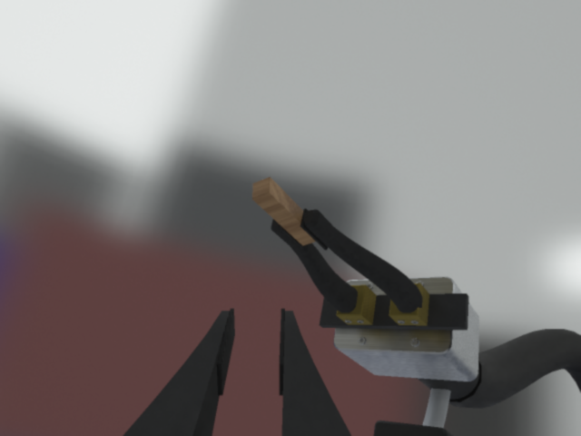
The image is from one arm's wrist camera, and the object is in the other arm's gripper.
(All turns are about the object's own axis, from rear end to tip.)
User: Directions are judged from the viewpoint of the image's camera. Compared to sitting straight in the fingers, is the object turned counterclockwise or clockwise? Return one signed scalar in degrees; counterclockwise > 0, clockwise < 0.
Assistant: 14

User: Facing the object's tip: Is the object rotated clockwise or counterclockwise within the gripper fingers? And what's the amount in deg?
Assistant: Counterclockwise, 14°

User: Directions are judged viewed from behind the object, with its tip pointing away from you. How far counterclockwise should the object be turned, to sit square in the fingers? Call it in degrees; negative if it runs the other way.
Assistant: 14
